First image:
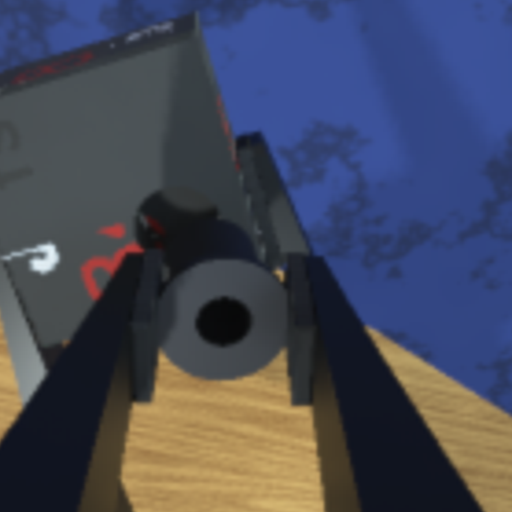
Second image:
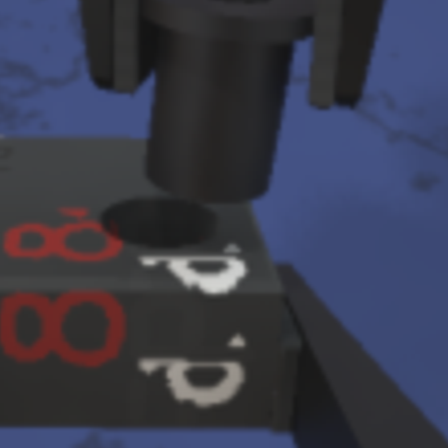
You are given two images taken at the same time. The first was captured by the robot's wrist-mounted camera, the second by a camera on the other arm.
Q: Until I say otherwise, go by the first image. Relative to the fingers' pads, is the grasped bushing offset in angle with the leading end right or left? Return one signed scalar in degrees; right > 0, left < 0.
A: -6

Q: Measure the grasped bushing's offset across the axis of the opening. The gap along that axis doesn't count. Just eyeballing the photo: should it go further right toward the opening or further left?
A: It should go further left.

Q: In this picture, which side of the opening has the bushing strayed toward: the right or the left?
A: It has strayed toward the right.

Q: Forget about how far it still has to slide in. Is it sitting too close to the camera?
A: No

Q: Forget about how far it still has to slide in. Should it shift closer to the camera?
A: Yes
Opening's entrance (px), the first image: (177, 227)
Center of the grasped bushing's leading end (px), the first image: (211, 259)
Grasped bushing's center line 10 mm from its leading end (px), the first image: (218, 292)
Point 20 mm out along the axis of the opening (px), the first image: (172, 291)
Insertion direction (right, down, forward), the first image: [0.00, -0.40, 0.91]
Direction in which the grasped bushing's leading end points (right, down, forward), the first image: [-0.08, -0.41, 0.91]
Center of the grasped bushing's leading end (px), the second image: (206, 176)
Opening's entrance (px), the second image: (159, 221)
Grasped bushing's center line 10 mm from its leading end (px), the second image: (221, 76)
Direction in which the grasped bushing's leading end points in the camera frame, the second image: [-0.07, 0.89, 0.46]
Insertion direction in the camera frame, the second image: [0.01, 0.90, 0.43]
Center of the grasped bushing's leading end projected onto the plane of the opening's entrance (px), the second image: (202, 235)
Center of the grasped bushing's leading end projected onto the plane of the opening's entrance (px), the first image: (211, 241)
